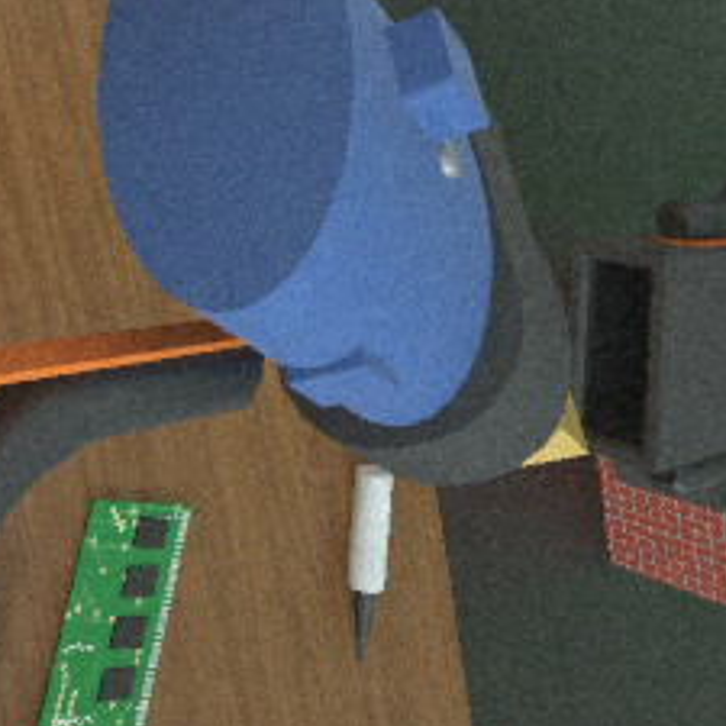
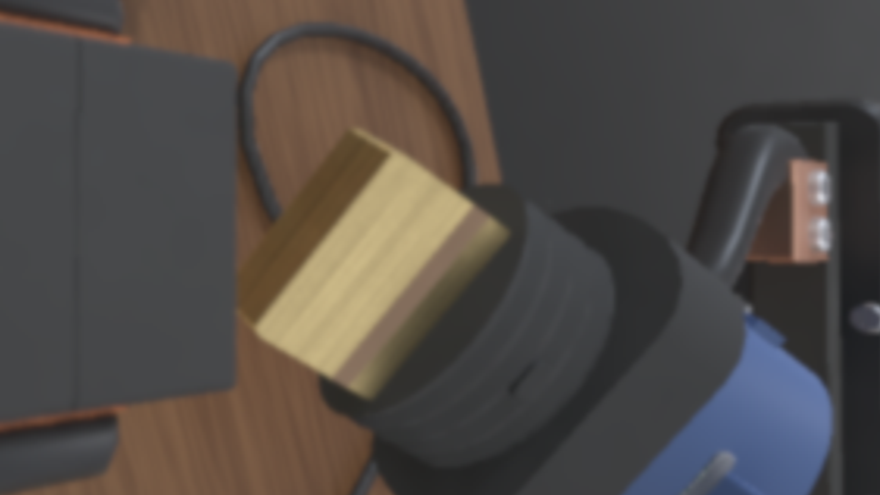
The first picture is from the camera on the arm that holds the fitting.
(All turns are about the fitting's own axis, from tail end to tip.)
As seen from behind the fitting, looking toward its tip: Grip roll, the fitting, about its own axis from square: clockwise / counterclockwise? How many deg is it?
counterclockwise, 26°

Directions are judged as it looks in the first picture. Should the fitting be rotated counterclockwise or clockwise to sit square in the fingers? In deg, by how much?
clockwise, 26°
